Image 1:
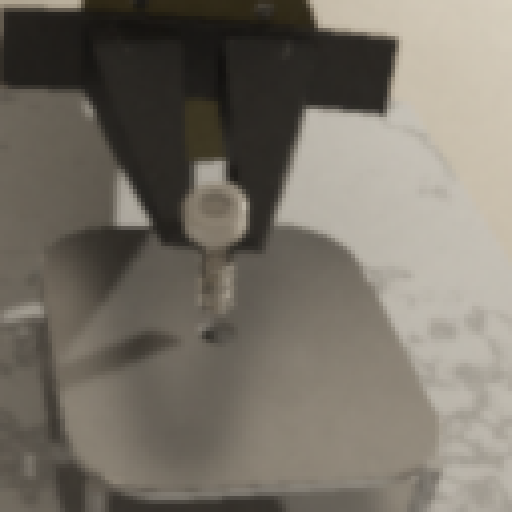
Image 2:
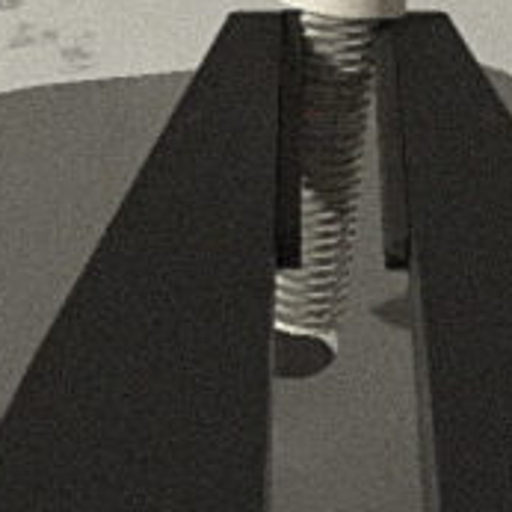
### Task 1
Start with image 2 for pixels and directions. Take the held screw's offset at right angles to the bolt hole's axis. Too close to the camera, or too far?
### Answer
Too close.

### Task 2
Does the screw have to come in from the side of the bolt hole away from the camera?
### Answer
No

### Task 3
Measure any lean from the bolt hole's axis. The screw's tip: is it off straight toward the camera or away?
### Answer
Toward, by 23°.

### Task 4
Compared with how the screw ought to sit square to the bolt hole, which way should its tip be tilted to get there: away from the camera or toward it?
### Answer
Away from the camera

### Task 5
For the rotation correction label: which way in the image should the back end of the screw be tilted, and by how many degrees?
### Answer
Left, 7°

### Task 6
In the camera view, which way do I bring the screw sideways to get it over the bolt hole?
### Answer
To the left
